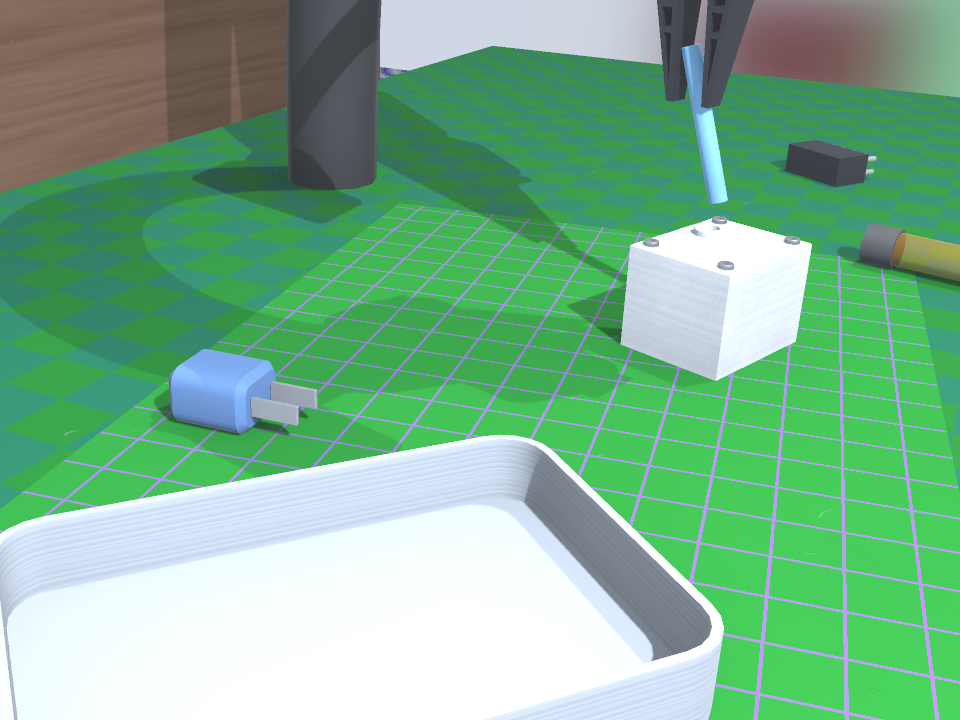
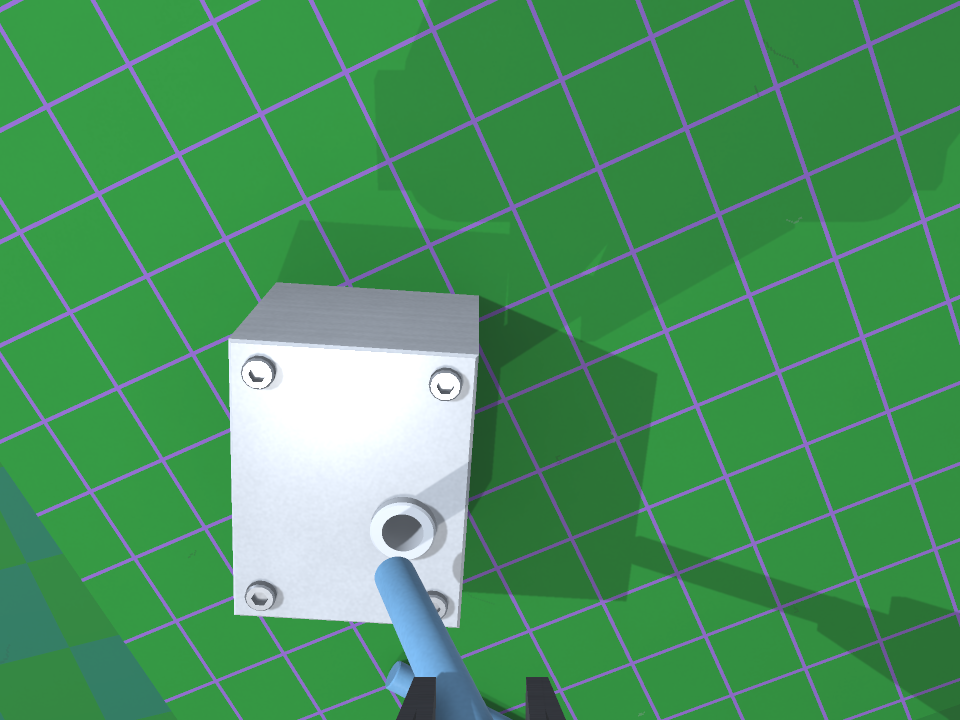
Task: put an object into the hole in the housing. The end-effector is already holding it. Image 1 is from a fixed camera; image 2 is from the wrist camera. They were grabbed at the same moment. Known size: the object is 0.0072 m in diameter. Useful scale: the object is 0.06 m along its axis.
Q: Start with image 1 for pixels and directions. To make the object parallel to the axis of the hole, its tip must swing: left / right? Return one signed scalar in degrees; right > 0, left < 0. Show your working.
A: Tip at [718, 202]
50 mm back along its center line: [695, 71]
If it were straight, that would be at [735, 70]
The difference has a component of 40.2 px left
At about 2.75 px/mm, that's 40.2 / 2.75 = 14.6 mm
Its back end leans asin(14.6 / 50) = 17° that way, so its tip points right
So: -17

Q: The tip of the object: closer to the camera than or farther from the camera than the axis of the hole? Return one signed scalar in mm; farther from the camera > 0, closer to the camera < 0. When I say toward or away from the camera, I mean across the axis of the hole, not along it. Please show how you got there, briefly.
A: Image 1: tip at [718, 202], hole at [710, 227]
Image 2: tip at [394, 574], hole at [402, 533]
Let g be the gap along the axis, d the offset away from image 1's camera, and s the offset to the right in image 1
s ≈ 2.0 mm
In image 1 it looks 9.8 mm out along the axis: 0.96 g + 0.29 d = 9.8
In image 2 it looks -0.3 mm across the axis (right is positive): 0.61 d - 0.79 s = -0.3
Solving: g = 9.6 mm, d = 2.1 mm
So: 2.1

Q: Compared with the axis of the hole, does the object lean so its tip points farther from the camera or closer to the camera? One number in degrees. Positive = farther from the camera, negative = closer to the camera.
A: -7
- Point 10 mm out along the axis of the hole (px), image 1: [713, 202]
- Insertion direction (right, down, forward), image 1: [-0.04, 0.91, 0.41]
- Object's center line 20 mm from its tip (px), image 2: [424, 637]
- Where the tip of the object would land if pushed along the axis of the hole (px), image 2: [398, 546]
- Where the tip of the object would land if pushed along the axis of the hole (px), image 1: [715, 226]
